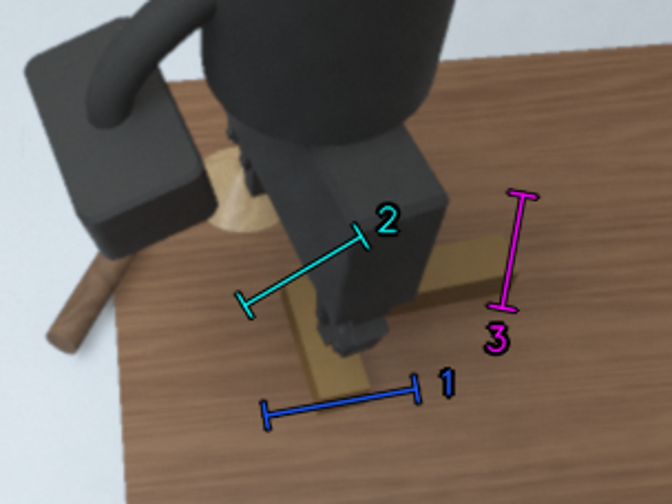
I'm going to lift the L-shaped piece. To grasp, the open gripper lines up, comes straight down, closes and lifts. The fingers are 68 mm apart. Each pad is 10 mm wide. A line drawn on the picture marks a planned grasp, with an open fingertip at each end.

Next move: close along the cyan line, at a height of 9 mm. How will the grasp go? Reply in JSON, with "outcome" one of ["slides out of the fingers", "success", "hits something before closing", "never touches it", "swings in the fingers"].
{"outcome": "slides out of the fingers"}
